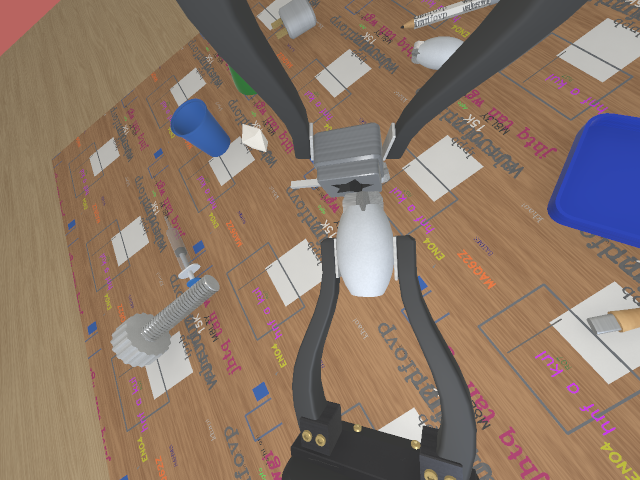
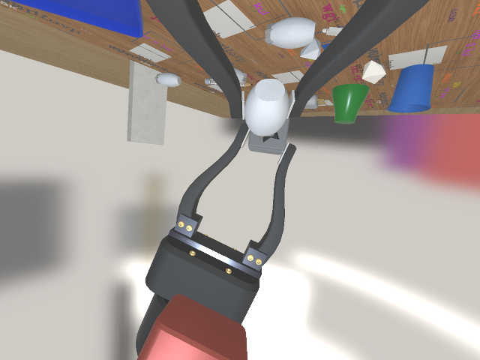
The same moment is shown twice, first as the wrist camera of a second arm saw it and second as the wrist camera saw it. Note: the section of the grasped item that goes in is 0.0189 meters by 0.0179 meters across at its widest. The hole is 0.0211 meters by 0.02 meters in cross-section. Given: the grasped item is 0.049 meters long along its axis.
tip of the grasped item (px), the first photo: (361, 192)
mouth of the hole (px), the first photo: (351, 187)
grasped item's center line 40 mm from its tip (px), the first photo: (366, 275)
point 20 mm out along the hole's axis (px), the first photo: (353, 226)
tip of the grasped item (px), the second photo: (262, 131)
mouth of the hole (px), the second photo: (269, 130)
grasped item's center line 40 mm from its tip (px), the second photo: (268, 99)
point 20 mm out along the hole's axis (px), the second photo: (271, 122)
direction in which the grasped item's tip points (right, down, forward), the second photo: [0.03, 0.22, 0.98]
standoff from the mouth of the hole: 0.43 cm
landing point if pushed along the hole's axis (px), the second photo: (262, 132)
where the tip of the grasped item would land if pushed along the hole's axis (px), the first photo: (361, 184)
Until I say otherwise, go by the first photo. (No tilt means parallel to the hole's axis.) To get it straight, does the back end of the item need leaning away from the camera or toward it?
Toward the camera
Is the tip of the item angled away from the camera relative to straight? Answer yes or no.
no
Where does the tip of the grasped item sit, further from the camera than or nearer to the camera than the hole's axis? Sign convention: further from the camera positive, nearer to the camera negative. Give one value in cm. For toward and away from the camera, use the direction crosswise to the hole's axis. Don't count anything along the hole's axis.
-0.32
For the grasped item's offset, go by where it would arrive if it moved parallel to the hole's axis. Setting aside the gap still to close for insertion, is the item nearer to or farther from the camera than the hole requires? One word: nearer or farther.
nearer
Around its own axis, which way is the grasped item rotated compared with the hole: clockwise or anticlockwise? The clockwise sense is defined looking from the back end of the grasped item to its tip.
anticlockwise
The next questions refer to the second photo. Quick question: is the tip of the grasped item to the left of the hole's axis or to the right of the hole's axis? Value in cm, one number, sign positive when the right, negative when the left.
-0.56
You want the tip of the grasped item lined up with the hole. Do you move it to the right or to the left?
right
